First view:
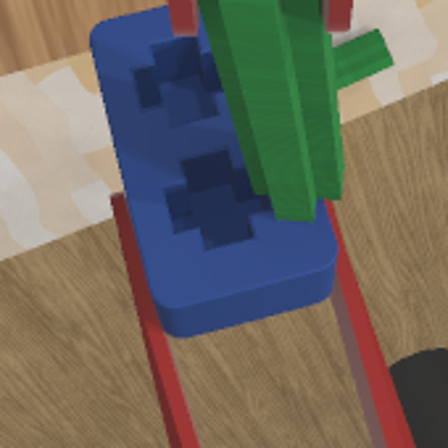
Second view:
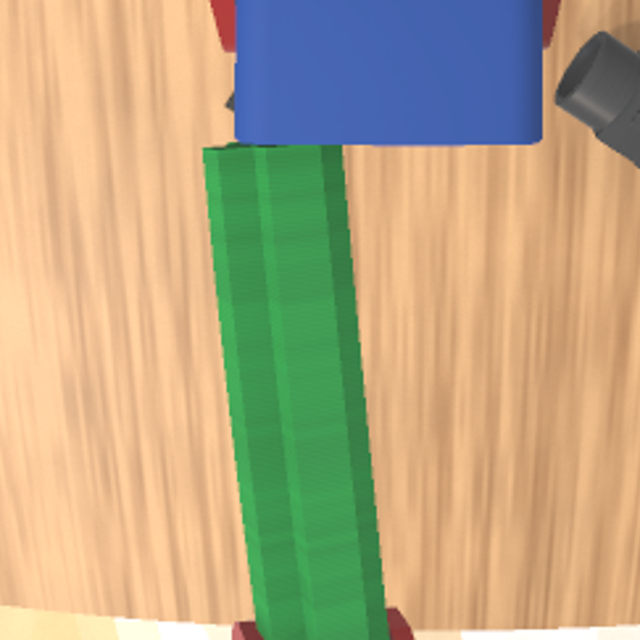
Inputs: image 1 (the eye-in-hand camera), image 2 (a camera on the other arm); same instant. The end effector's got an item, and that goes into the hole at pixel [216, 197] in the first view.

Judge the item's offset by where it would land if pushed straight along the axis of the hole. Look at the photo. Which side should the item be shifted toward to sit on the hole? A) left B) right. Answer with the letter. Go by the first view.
A

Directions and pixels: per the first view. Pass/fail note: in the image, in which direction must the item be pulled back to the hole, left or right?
Left

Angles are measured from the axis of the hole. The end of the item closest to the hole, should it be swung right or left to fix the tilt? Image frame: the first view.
It should be swung left.

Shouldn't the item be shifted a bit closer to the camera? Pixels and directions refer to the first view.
Yes

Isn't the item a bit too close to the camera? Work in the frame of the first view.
No

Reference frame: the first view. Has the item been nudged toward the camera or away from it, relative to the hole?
Away from it

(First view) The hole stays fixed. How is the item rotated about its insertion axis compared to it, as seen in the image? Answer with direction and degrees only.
clockwise 22 degrees

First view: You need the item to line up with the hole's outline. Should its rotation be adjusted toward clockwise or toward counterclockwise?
It should be adjusted toward counterclockwise.
